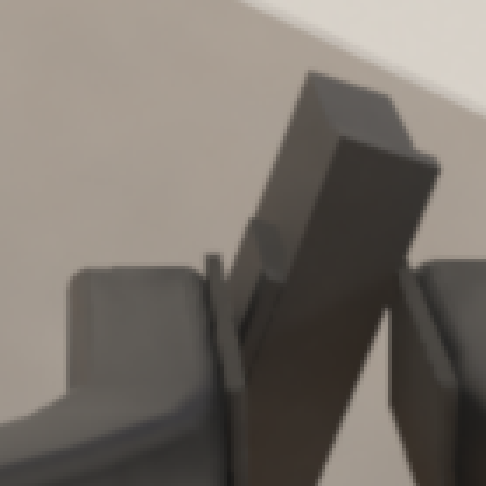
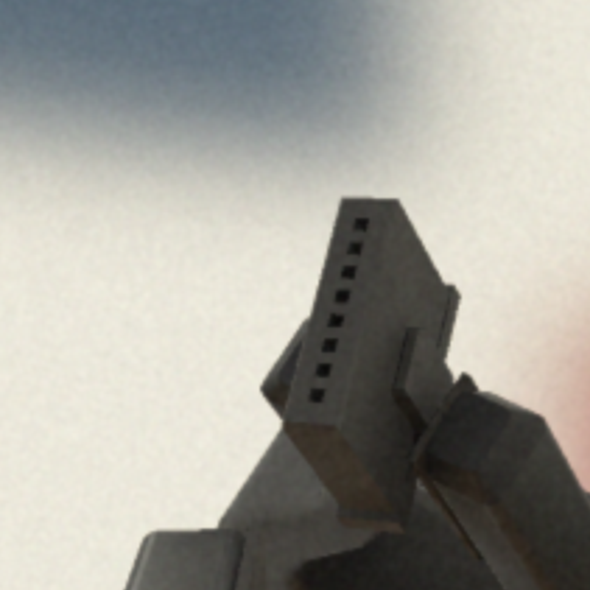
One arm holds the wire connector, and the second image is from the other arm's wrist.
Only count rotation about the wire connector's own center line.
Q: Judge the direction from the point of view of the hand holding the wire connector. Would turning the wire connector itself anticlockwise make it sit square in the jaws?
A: yes
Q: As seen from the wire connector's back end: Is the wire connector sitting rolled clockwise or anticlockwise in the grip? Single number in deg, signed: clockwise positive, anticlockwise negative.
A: 21
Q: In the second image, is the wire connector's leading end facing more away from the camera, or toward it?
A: toward
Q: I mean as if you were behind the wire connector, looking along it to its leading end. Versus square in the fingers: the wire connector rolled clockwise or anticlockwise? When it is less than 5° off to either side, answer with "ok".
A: clockwise
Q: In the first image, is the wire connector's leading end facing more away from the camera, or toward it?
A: away
